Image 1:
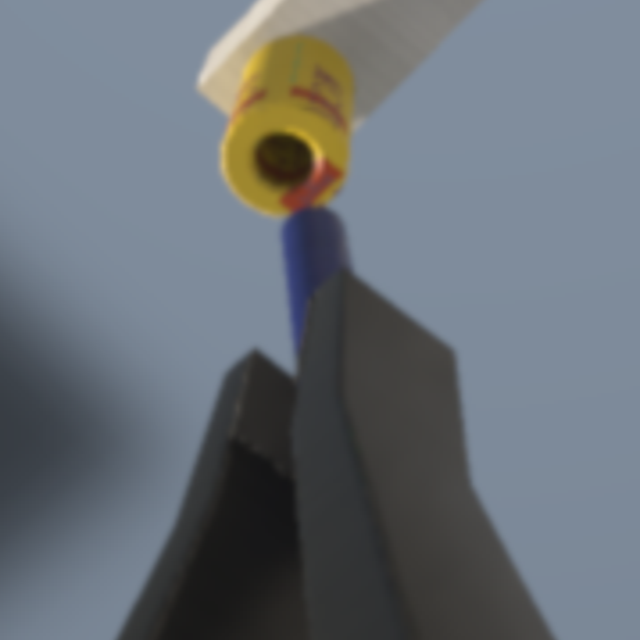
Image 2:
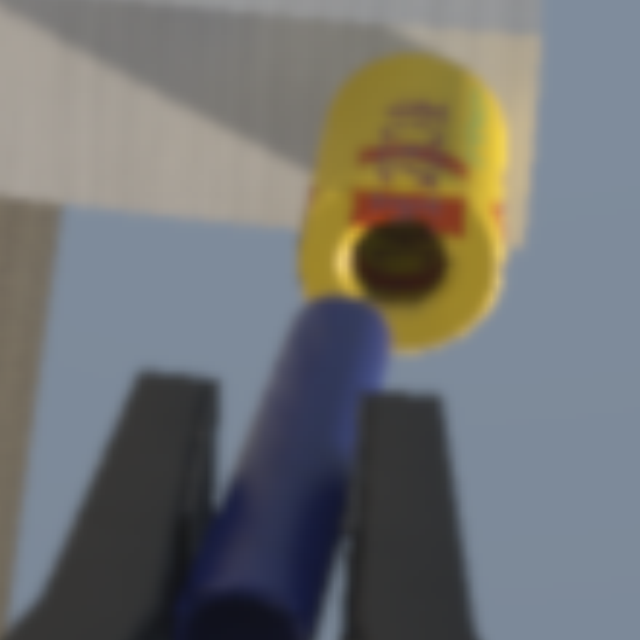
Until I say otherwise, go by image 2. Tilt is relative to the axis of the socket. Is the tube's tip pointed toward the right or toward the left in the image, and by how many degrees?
Toward the right, 2°

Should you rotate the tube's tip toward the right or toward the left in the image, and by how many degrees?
Toward the left, 2°

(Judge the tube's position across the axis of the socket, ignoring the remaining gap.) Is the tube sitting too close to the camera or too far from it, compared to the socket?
Too close

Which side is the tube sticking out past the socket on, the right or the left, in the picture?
left

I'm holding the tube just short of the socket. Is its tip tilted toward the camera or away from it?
Away from the camera.
